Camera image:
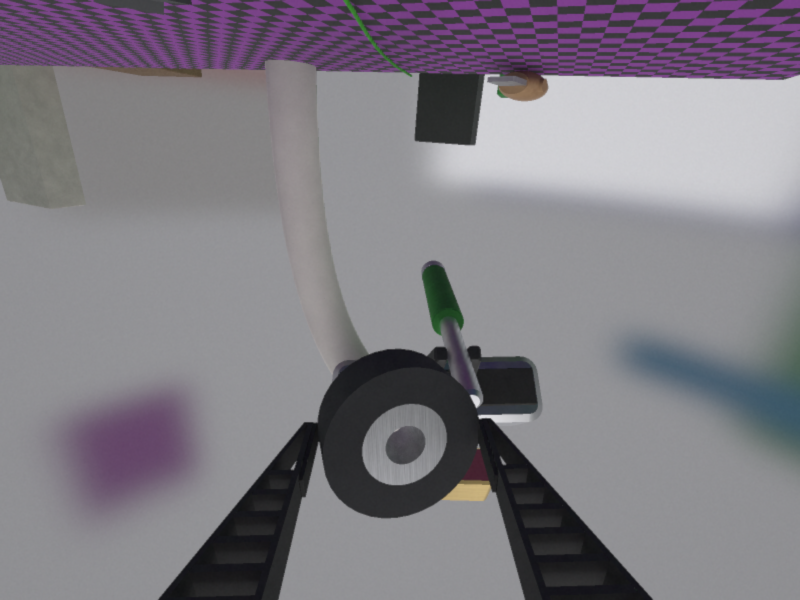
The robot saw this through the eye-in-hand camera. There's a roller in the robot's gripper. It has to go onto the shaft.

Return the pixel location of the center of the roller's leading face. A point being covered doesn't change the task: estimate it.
[389, 416]
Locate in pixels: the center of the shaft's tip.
[471, 402]
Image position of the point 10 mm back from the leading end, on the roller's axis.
[398, 431]
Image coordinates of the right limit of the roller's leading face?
[454, 396]
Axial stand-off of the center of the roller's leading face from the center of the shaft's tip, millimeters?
11 mm
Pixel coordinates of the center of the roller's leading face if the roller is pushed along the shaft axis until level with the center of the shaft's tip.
[389, 395]
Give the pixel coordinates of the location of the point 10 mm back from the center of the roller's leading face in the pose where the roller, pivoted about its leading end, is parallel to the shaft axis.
[389, 438]
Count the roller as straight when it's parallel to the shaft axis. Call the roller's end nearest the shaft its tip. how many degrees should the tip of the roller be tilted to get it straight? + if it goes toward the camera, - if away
+9°
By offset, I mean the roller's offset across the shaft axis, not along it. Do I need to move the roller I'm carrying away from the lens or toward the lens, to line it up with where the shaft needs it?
I need to move it away from the lens.
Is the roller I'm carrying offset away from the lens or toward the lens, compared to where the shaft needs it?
It's offset toward the lens.
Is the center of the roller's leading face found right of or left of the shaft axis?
Left
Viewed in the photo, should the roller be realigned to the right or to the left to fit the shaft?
Right
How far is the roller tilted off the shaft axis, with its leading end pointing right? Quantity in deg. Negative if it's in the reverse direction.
-17
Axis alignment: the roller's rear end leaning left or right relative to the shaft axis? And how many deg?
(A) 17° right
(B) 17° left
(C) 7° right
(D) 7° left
A
